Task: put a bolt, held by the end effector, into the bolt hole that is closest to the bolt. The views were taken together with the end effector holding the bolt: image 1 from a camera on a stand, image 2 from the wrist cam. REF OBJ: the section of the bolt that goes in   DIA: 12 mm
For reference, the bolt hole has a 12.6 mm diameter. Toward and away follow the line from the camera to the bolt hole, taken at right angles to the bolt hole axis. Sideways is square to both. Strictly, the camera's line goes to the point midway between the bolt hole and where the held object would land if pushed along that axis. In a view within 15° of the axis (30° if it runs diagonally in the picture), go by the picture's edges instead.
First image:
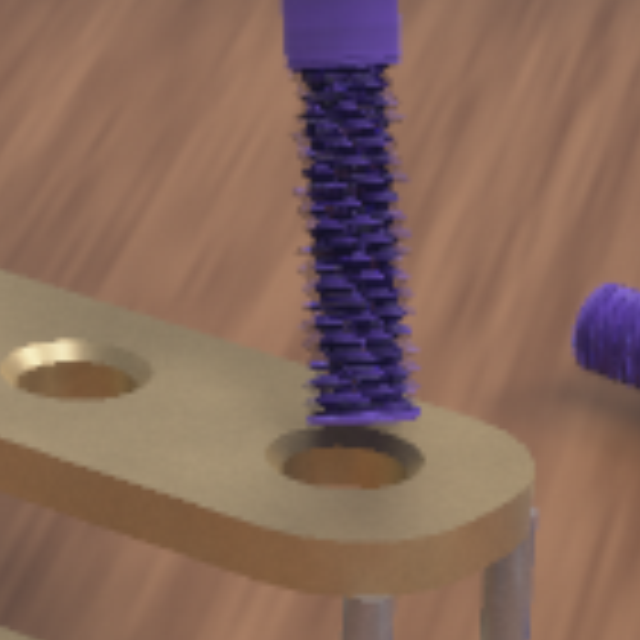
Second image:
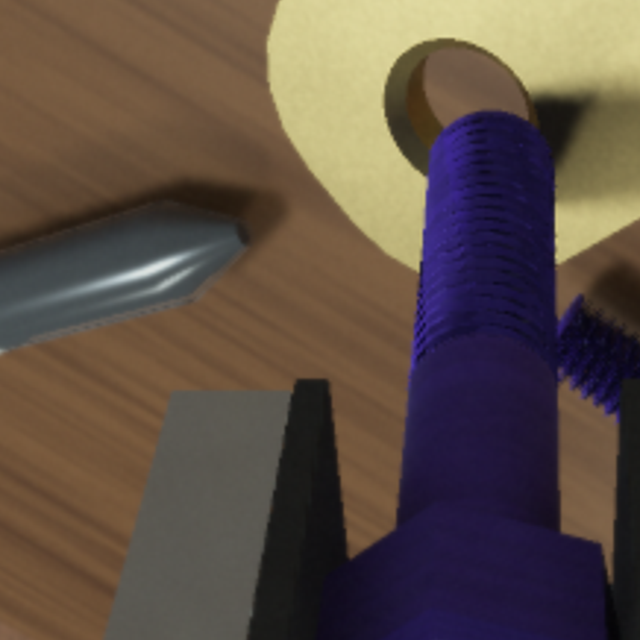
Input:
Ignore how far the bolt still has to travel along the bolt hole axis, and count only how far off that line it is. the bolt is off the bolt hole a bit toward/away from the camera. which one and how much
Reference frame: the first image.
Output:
away, 5 mm
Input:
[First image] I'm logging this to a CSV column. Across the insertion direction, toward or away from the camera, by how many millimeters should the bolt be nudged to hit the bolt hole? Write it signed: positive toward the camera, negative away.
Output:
5
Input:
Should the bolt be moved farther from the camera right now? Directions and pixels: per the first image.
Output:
No
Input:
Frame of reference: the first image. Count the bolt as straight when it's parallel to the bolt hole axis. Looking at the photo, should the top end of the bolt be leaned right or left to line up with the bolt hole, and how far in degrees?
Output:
Right, 6°
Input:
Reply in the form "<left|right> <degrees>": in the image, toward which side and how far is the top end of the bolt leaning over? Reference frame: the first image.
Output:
left 6
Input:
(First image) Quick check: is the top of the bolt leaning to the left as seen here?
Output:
Yes.
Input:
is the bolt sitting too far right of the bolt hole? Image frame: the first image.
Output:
yes
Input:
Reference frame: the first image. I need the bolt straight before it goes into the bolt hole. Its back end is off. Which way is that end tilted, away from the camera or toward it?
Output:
Away from the camera.
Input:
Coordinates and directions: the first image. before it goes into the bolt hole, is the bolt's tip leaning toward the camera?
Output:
yes
